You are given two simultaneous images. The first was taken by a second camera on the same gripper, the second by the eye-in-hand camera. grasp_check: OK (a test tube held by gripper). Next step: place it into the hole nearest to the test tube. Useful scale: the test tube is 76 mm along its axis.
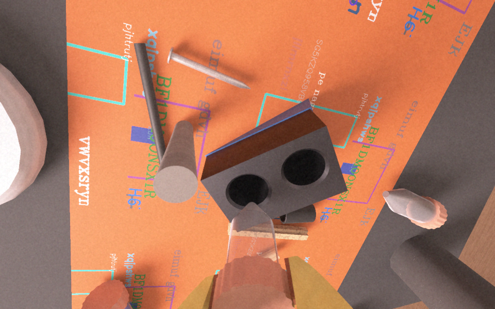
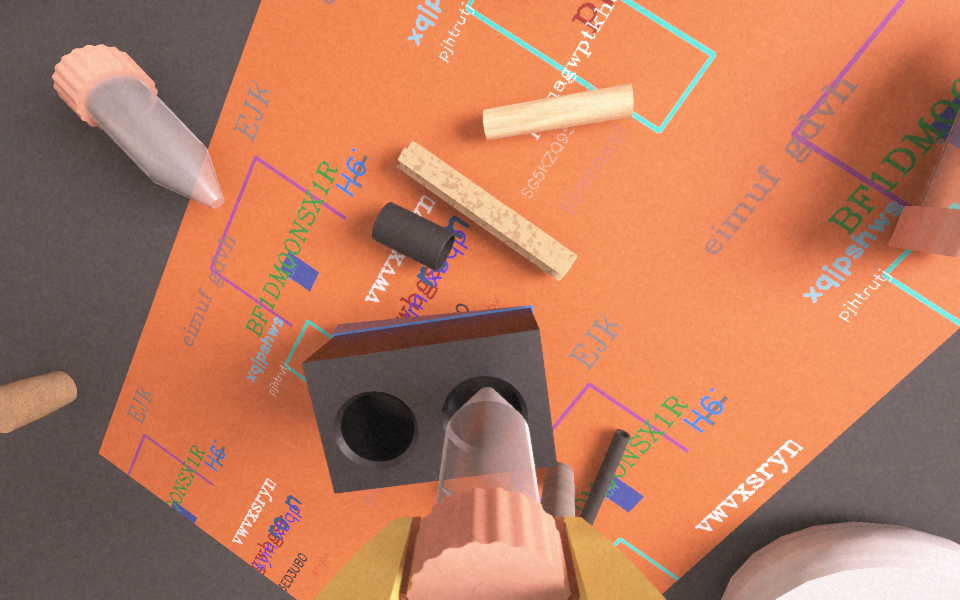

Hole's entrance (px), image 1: (248, 193)
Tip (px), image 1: (251, 206)
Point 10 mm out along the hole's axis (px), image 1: (249, 202)
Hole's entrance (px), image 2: (484, 416)
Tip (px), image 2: (487, 394)
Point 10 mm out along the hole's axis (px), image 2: (484, 429)
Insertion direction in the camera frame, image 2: [0.02, -0.21, 0.98]
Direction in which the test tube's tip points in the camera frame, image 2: [0.01, -0.35, 0.94]
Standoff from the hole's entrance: 2.6 mm
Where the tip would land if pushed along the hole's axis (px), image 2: (487, 391)
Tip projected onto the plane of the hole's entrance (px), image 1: (251, 203)
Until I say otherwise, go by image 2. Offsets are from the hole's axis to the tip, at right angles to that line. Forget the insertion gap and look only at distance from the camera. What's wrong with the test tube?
Too close to the camera.
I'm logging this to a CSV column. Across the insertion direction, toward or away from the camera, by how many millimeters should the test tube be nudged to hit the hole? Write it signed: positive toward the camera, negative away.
-10.0
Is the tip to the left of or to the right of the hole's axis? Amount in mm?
0.8 mm right
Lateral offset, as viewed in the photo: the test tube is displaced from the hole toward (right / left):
Right
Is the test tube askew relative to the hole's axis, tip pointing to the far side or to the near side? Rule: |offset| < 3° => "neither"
Near side
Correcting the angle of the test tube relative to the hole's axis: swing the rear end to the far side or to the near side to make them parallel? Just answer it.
Near side
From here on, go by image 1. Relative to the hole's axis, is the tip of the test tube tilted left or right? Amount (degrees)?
2° right
